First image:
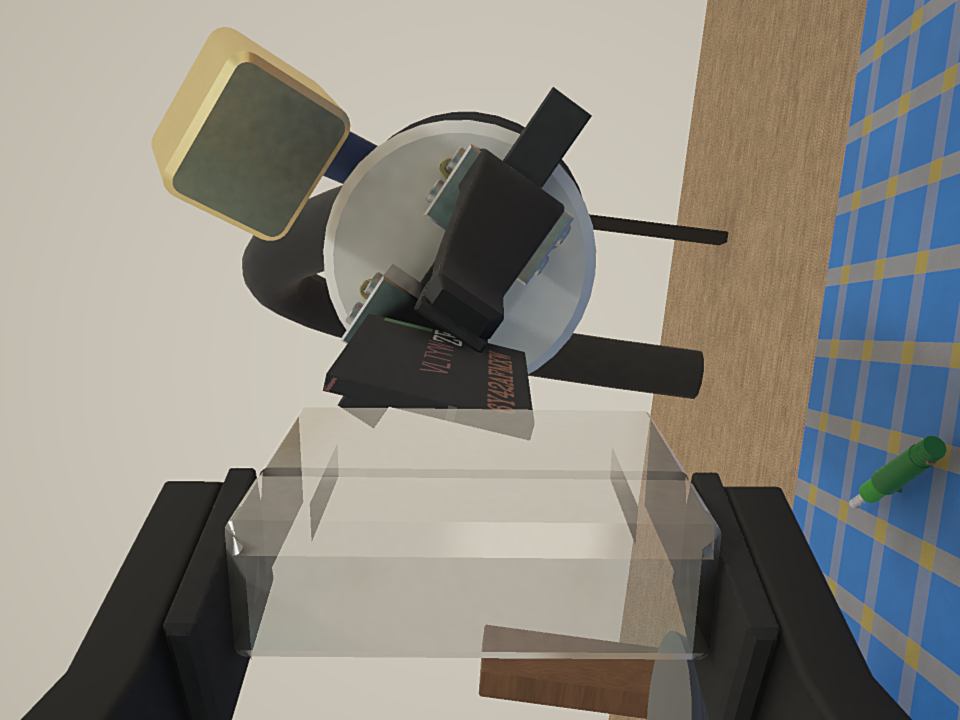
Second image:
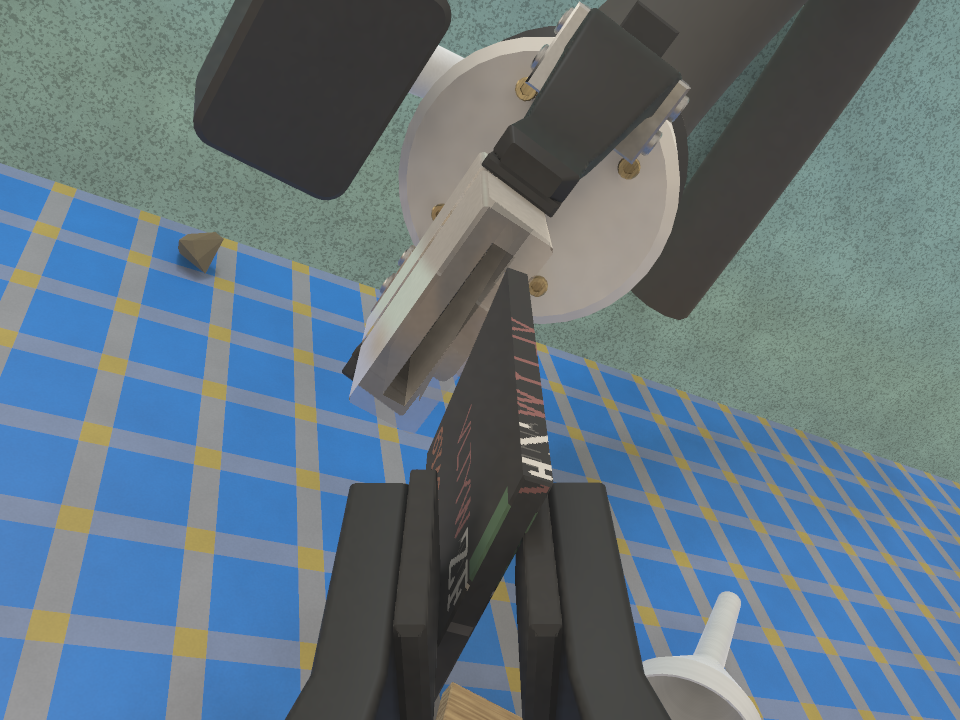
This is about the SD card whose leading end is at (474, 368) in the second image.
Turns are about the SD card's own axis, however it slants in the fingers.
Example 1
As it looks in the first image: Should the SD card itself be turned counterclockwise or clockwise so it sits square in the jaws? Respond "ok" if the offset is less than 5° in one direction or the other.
clockwise

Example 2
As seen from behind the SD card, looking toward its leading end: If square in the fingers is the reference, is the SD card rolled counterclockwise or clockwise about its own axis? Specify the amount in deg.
20.7° clockwise

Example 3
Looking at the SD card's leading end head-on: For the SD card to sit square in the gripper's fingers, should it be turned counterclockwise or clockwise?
clockwise

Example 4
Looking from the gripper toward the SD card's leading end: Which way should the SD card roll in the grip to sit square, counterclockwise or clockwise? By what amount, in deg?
20.7° counterclockwise

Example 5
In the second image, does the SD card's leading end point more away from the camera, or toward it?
away
